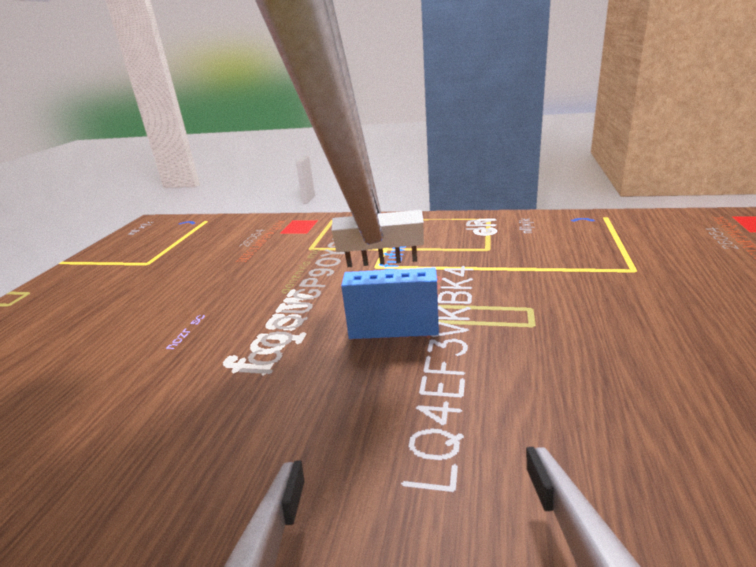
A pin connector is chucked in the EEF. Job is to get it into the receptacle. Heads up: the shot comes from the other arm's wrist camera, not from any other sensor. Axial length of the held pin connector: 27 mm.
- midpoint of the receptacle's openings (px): (389, 276)
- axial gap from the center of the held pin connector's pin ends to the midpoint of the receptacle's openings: 7.4 mm
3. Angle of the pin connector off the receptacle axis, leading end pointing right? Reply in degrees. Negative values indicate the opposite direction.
1
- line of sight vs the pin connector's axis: 46 degrees
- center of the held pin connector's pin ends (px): (382, 262)
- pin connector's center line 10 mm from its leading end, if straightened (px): (380, 244)
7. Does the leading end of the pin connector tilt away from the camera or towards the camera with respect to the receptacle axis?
away
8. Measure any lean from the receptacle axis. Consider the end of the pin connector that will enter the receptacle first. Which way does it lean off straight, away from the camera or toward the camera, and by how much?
Away from the camera, 18°
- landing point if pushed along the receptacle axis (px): (383, 276)
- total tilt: 18 degrees
